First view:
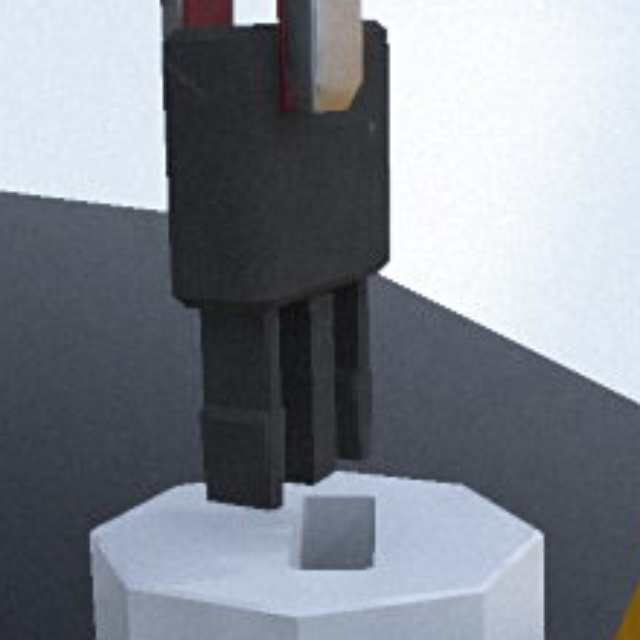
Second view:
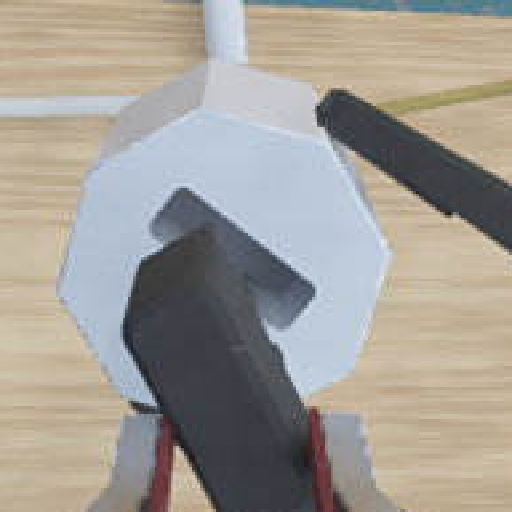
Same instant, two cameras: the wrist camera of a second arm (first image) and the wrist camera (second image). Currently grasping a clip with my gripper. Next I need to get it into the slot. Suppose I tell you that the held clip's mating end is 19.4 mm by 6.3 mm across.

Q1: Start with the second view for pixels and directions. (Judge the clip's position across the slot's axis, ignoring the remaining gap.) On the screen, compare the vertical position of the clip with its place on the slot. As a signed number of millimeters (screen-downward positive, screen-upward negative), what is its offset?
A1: +3.5 mm

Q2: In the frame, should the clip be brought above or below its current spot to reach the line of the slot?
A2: Above

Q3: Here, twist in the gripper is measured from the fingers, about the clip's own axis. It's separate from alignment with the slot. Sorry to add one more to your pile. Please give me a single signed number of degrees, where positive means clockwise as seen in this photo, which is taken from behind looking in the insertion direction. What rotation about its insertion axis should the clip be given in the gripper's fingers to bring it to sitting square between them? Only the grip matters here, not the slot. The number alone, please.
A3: 26

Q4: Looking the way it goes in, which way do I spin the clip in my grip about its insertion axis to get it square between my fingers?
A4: Clockwise

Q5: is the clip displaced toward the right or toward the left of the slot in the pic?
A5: toward the left

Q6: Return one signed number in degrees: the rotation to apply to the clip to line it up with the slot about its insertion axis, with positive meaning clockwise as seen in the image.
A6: -25
